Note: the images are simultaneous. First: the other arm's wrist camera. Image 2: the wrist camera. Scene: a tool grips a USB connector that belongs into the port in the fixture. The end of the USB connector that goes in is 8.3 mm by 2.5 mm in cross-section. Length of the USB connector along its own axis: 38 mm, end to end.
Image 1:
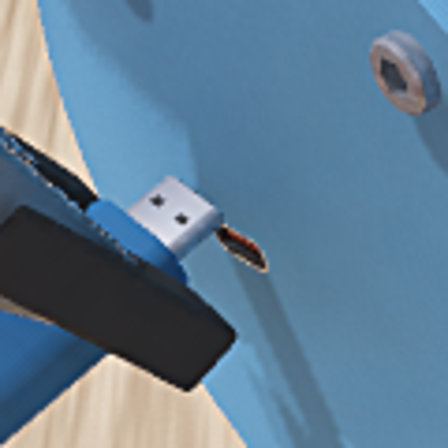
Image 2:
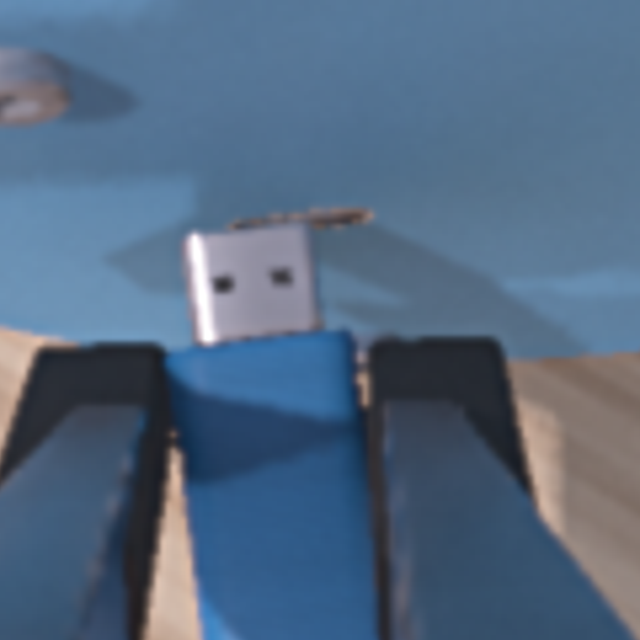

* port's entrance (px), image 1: (240, 245)
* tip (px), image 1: (198, 197)
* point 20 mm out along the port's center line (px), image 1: (73, 335)
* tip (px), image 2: (245, 228)
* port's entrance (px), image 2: (299, 221)
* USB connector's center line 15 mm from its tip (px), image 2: (275, 465)
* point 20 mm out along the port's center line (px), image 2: (315, 524)
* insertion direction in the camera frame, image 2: [-0.06, -0.98, 0.18]
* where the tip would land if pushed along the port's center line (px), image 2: (244, 200)
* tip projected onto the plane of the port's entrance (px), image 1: (213, 189)

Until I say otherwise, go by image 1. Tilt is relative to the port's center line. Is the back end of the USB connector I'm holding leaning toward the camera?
No.

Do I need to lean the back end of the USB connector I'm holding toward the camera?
Yes.

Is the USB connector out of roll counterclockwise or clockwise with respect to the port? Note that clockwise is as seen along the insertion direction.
clockwise

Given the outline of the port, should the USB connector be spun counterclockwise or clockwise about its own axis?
counterclockwise

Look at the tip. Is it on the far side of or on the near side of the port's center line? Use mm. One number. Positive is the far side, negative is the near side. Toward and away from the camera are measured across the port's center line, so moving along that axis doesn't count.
-2

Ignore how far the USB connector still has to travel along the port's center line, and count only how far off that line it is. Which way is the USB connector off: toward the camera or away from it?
Toward the camera, 2 mm.

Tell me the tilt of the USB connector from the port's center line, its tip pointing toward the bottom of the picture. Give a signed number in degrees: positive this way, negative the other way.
-11

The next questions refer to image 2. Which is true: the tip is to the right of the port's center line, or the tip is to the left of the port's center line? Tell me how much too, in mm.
3 mm left
